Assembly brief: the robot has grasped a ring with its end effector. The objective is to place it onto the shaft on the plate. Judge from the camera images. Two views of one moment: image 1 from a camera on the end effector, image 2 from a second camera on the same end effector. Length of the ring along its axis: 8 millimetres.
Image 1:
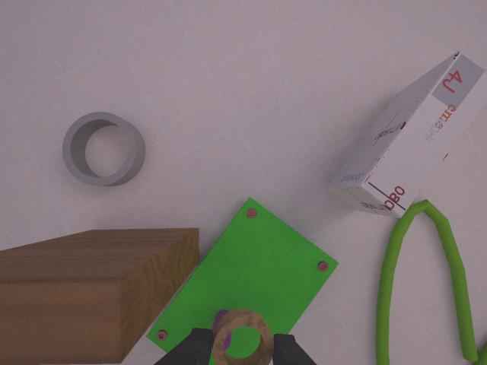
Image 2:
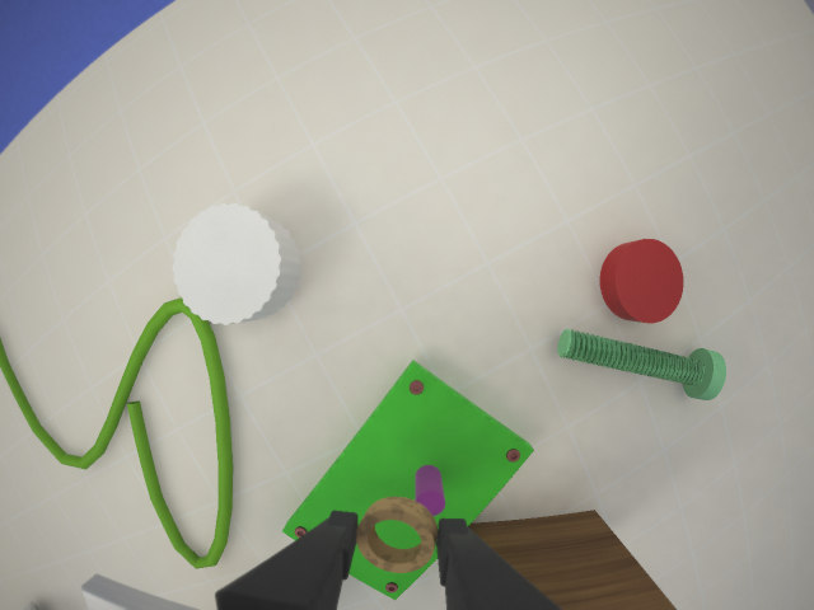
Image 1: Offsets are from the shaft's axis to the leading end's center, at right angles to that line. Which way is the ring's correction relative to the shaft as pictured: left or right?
Left
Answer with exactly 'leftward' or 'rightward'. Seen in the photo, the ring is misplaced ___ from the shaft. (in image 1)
rightward
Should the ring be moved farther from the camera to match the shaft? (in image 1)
Yes
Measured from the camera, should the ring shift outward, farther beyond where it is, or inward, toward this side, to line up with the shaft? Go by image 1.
Outward
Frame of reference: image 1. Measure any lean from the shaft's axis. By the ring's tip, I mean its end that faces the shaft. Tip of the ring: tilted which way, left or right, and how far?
10° to the left
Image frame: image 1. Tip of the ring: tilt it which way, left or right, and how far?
10° to the right
